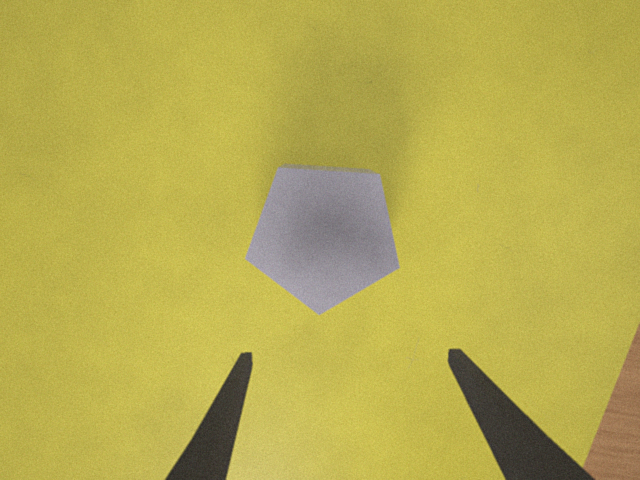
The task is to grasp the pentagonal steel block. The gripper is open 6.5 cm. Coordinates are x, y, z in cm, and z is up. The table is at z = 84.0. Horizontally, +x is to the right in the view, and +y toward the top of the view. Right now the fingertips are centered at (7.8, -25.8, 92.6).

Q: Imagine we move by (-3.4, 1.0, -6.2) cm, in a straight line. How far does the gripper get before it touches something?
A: About 5.9 cm

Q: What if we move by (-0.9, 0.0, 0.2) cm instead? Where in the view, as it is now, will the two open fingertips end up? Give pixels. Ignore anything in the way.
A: (222, 362) and (421, 359)

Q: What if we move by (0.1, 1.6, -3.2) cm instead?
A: (266, 278) and (426, 275)

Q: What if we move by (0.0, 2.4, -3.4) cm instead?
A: (263, 259) and (424, 256)

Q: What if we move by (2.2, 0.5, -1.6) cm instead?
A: (319, 322) and (494, 319)

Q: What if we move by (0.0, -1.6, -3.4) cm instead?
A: (267, 347) and (418, 344)

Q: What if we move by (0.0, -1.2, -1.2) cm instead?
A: (259, 370) and (434, 367)

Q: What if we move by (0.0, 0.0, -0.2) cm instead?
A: (253, 354) and (445, 351)
